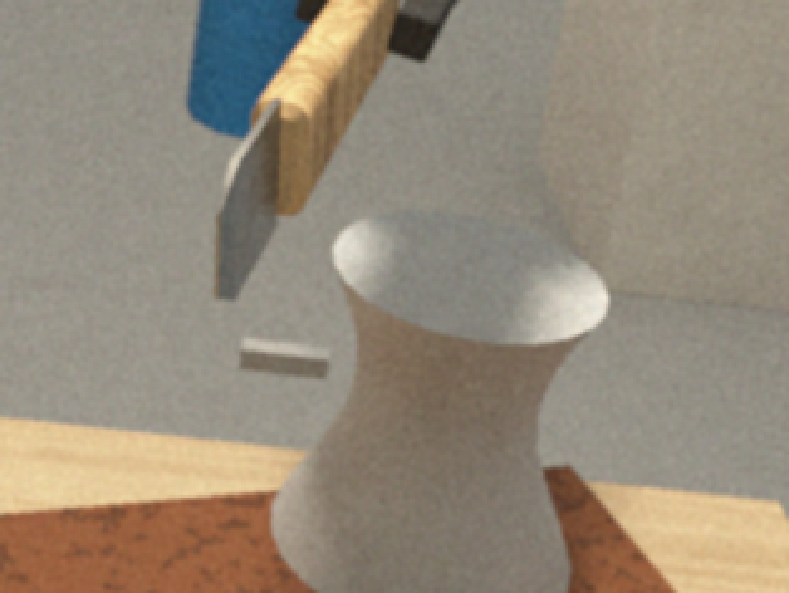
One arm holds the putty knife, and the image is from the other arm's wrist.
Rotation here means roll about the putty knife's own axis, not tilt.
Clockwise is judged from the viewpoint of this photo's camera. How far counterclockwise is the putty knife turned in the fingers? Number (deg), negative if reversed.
13.2

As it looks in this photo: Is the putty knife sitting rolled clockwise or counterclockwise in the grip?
counterclockwise

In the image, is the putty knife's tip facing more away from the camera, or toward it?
toward

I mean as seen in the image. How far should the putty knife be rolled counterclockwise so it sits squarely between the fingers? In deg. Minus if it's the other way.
-13.2
